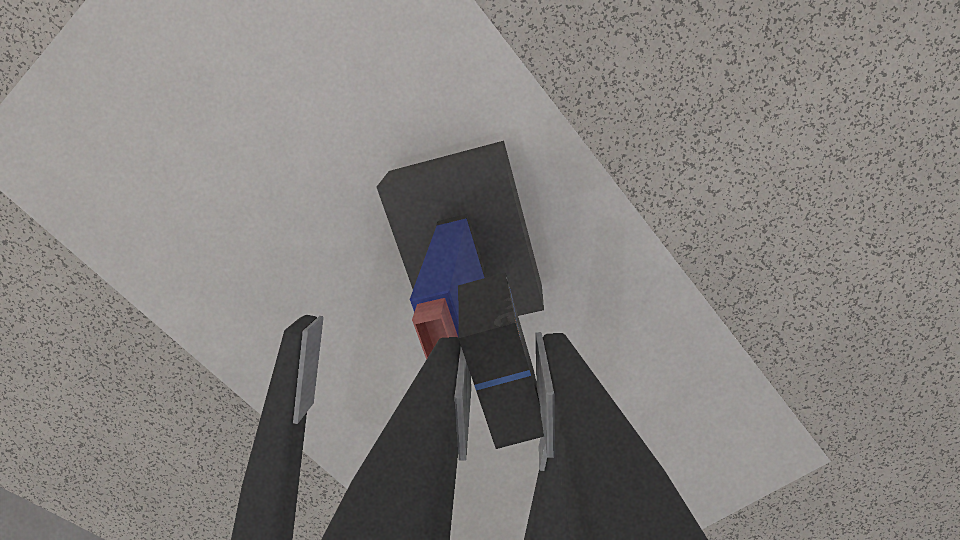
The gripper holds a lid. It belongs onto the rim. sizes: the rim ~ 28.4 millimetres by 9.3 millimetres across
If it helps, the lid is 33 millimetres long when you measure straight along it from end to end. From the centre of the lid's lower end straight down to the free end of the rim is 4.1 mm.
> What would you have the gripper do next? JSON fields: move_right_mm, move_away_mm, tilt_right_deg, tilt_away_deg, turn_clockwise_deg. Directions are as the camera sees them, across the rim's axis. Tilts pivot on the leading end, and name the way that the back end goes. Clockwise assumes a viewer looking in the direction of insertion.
{"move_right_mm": -15.7, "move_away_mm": 14.7, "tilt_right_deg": -5, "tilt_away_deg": 3, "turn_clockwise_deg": 0}
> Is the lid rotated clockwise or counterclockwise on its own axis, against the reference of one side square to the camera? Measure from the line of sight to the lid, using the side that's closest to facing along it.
Counterclockwise
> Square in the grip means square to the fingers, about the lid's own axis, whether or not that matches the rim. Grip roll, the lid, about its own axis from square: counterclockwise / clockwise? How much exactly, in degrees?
Counterclockwise, 13°
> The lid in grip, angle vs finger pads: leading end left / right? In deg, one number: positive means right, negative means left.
-3
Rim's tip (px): [440, 355]
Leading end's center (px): [497, 328]
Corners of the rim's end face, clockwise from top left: [411, 319], [441, 313], [467, 390], [439, 396]
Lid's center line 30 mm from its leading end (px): [504, 382]
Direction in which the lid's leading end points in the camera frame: [-0.05, -0.36, 0.93]
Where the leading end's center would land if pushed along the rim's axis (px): [497, 321]
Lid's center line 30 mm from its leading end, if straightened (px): [493, 387]
